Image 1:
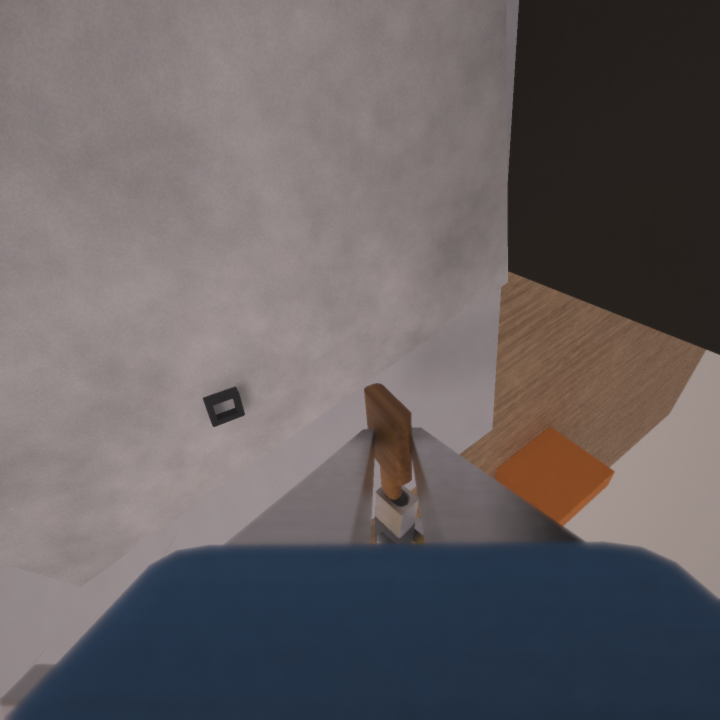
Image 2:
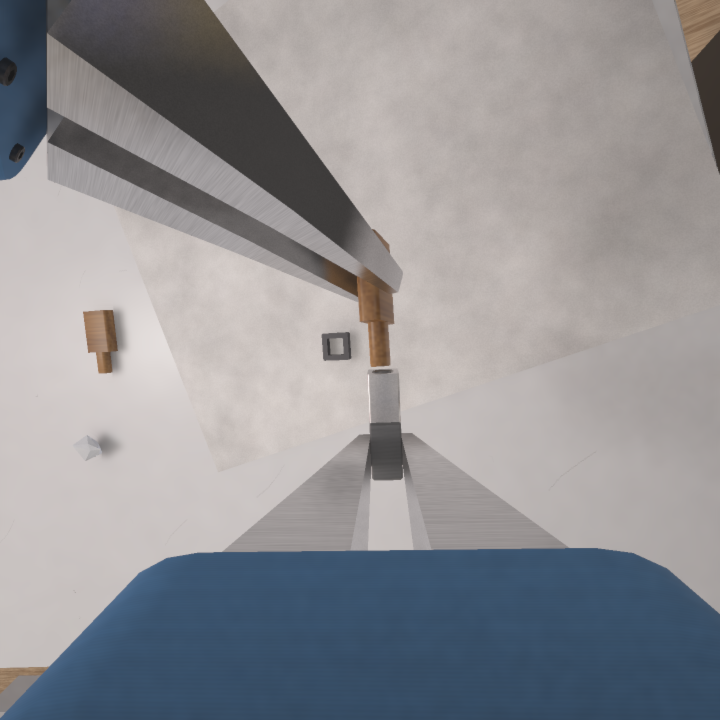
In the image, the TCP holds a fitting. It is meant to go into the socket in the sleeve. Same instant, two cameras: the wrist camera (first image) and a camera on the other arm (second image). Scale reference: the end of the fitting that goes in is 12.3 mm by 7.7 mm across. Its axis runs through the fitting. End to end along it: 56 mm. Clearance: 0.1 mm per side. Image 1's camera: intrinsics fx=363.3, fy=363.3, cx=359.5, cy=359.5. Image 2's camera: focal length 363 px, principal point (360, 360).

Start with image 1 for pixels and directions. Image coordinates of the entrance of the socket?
(397, 495)
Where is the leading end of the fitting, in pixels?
(391, 489)
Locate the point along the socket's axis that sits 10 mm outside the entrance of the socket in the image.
(398, 482)
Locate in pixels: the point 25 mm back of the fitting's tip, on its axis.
(389, 454)
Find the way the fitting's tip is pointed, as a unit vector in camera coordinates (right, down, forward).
[0.08, 0.85, 0.53]
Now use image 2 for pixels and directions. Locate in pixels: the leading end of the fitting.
(380, 366)
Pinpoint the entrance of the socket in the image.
(382, 371)
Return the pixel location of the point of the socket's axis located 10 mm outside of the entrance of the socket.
(381, 348)
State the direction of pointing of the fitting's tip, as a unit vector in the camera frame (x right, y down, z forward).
[0.06, 1.00, 0.00]
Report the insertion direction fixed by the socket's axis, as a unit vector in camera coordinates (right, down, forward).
[0.05, 0.99, 0.09]
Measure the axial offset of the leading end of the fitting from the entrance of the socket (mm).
2.0
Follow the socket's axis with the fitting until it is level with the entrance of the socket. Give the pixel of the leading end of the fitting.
(380, 370)
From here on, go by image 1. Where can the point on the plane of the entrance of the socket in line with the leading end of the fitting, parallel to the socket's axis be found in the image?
(391, 492)
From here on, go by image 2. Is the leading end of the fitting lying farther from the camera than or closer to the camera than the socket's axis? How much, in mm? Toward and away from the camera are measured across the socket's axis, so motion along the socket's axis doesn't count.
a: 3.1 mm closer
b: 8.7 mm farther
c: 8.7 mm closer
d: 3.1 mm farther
d
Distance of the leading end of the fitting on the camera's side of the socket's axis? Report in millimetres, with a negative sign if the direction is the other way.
-3.1
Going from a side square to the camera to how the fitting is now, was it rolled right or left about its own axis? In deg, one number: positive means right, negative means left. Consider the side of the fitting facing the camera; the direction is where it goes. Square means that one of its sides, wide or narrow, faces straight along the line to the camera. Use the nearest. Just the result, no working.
-17
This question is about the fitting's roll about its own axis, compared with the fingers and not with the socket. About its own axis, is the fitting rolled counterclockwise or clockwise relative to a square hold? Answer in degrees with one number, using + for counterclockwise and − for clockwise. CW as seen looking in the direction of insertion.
29
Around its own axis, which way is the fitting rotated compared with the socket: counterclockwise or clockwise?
clockwise
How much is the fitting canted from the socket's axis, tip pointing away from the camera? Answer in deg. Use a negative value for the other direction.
-5
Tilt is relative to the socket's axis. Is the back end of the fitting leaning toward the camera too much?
No
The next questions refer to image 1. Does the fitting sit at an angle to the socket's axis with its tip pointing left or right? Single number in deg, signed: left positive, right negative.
-5
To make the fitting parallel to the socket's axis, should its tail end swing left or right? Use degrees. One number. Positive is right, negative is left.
5
